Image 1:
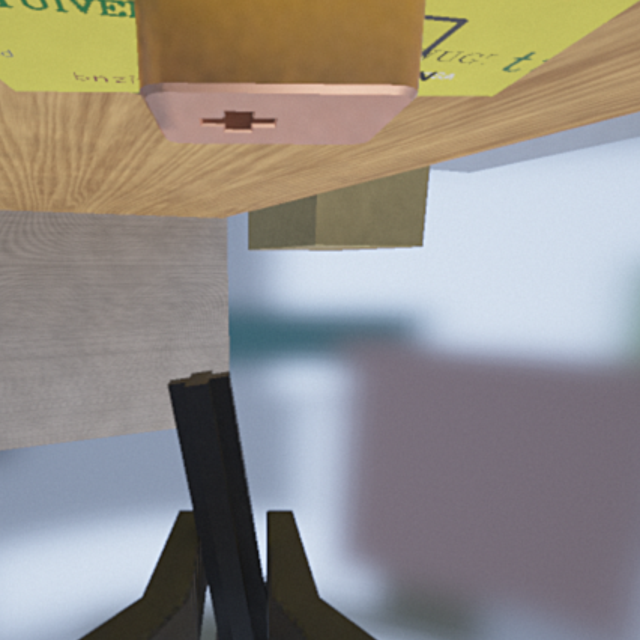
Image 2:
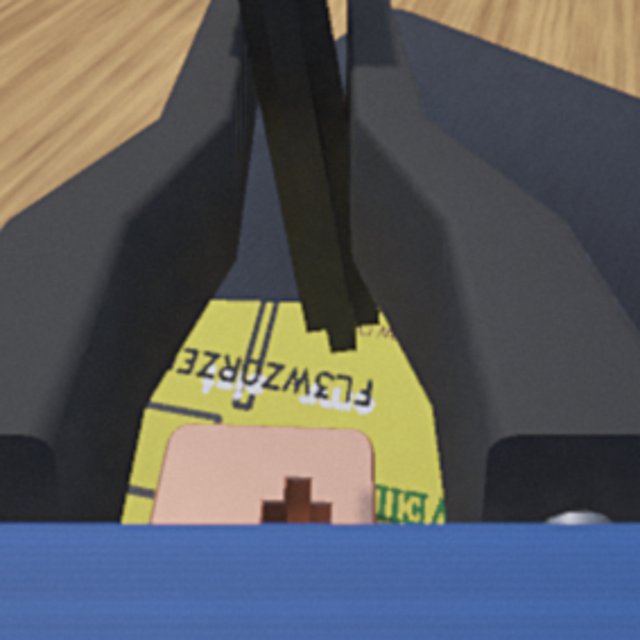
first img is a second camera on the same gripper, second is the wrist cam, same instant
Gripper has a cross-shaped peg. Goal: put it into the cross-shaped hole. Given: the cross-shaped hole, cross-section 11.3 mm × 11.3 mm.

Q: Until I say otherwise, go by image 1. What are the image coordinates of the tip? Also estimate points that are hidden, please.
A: x=199, y=377
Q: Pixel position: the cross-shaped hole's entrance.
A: x=238, y=122
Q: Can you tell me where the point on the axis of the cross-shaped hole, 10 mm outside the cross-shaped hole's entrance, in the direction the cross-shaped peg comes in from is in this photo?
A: x=238, y=192
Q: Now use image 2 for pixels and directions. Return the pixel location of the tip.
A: x=342, y=316
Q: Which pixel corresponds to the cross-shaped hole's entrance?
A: x=296, y=517
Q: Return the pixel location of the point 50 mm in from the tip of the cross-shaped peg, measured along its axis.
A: x=288, y=24
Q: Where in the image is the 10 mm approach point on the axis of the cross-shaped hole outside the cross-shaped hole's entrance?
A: x=295, y=473
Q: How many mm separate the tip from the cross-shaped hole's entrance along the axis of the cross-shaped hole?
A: 40.8 mm
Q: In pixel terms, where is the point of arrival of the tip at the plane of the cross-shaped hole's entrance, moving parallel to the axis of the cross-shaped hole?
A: x=341, y=510
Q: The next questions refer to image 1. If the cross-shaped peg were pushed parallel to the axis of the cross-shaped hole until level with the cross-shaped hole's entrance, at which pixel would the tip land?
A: x=191, y=124
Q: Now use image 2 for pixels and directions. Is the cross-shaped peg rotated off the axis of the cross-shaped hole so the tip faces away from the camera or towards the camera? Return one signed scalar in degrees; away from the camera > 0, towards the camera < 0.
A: 0
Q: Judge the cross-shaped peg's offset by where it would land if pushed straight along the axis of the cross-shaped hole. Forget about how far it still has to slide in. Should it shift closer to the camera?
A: Yes
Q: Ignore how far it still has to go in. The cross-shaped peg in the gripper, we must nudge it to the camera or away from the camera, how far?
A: To the camera, 1.0 mm.
